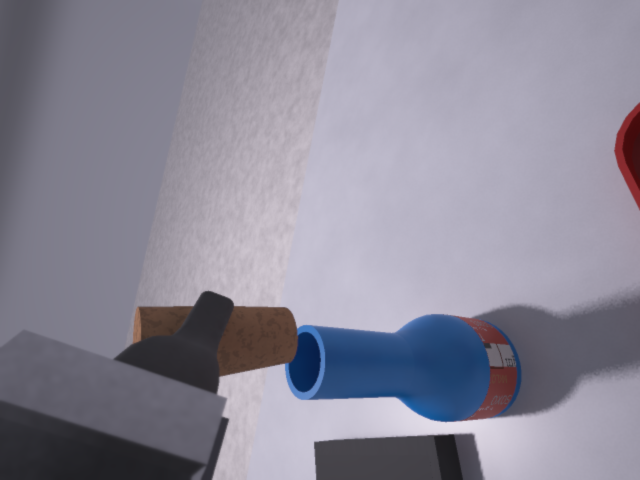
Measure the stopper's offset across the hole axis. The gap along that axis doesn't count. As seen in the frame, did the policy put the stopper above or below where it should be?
Above
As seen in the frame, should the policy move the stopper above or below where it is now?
Below
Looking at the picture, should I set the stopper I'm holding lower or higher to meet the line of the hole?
lower
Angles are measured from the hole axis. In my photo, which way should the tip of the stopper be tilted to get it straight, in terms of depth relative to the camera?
Away from the camera
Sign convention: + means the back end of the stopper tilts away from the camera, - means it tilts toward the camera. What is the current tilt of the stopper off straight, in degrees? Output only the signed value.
+6
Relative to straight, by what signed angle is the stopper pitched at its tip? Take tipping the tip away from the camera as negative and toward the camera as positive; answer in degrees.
+6°
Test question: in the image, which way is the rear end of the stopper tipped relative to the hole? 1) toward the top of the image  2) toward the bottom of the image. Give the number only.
2
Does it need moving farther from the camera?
Yes.
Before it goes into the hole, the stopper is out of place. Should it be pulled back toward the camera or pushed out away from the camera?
Pushed out
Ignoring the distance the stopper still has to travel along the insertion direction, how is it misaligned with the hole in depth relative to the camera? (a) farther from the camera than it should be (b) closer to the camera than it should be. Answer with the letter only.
b
